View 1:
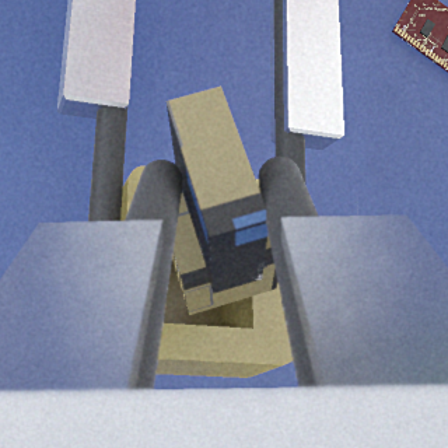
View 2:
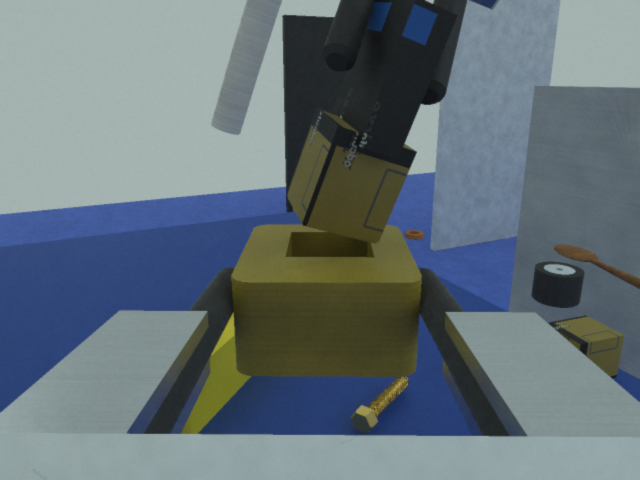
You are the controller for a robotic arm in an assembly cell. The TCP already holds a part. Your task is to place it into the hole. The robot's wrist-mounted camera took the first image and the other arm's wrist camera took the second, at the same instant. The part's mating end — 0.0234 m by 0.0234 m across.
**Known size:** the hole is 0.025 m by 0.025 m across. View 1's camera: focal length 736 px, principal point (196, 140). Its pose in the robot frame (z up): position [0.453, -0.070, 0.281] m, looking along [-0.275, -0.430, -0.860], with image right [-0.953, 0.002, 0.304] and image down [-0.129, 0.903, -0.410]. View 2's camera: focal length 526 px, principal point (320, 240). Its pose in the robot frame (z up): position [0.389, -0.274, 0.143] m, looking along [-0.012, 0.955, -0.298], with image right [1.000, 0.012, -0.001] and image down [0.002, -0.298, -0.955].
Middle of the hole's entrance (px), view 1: (209, 279)
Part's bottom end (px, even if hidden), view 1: (219, 261)
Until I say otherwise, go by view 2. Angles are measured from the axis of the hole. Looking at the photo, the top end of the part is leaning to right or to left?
right
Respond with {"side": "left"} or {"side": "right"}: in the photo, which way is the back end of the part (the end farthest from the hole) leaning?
{"side": "right"}
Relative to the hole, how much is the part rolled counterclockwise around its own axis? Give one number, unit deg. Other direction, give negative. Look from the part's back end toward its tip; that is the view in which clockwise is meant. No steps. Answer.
16.0
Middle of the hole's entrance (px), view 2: (329, 243)
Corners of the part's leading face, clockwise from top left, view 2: (287, 197), (352, 214), (375, 243), (302, 225)
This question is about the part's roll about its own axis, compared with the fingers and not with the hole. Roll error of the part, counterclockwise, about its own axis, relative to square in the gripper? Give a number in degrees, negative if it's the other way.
16.0
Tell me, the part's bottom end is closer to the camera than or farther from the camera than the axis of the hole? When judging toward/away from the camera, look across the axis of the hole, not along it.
Closer
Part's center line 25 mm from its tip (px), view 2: (360, 139)
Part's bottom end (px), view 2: (329, 219)
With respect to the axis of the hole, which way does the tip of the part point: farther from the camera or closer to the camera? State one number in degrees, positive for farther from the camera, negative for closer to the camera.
2.4
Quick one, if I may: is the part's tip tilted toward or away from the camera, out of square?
Away
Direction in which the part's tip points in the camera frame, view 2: [-0.34, 0.88, 0.32]
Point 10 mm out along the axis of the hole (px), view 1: (221, 269)
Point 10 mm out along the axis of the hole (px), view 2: (329, 211)
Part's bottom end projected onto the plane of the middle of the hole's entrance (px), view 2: (329, 246)
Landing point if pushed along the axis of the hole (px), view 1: (209, 269)
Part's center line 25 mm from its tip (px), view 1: (218, 227)
